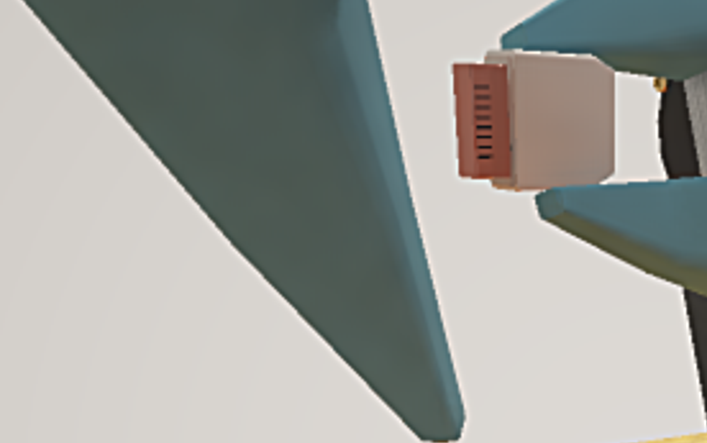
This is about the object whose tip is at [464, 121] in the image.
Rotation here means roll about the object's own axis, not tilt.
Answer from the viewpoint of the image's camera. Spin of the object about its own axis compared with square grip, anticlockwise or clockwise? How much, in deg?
18 degrees clockwise

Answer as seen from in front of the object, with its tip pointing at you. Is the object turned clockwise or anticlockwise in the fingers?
clockwise
